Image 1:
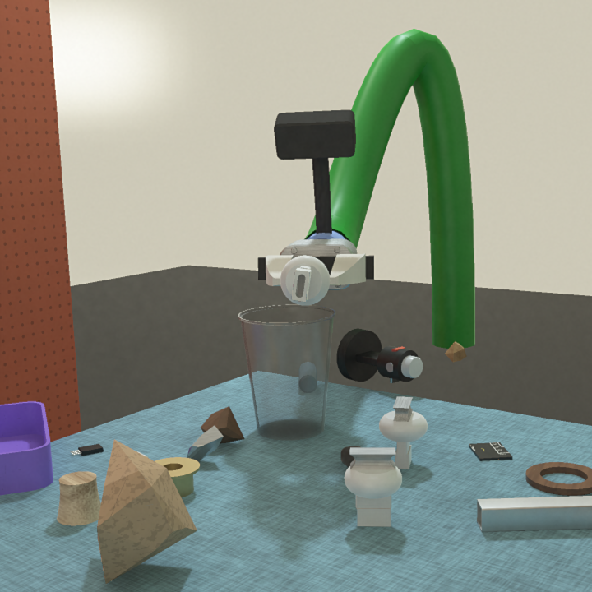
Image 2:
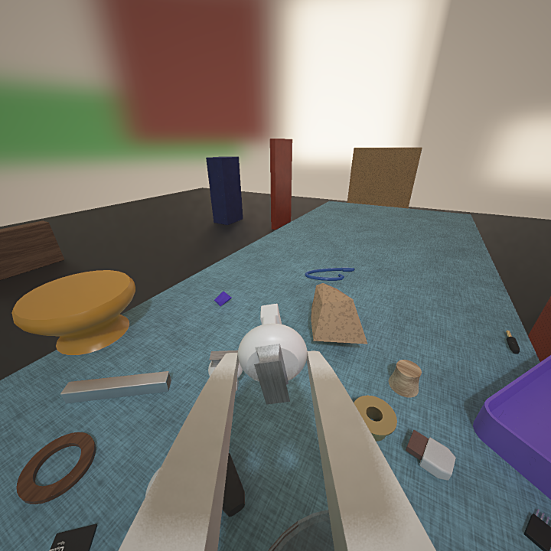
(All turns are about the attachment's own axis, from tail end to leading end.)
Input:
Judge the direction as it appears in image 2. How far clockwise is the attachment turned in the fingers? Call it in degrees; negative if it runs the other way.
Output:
-9
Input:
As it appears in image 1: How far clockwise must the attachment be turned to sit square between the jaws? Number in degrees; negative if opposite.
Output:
-9
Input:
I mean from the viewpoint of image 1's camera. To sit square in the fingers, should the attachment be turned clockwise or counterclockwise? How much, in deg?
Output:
counterclockwise, 9°
